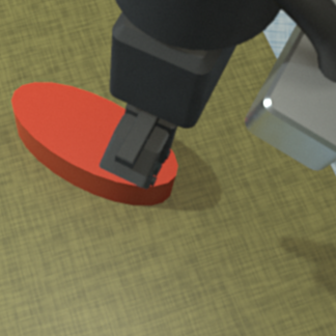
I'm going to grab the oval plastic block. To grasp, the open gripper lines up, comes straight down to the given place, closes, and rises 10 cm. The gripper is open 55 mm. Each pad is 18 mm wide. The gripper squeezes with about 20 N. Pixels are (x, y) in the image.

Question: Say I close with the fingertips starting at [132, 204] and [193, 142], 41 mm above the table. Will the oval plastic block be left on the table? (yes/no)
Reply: yes
